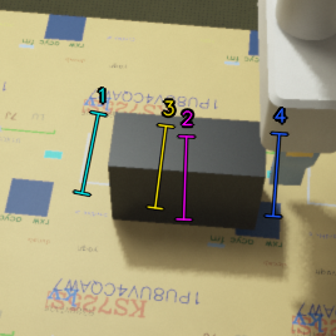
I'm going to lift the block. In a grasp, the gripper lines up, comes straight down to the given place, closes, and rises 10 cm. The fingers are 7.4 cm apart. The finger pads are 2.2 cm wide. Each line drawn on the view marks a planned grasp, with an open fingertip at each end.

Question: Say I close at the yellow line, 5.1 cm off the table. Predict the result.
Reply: It's held firmly, and lifts cleanly.
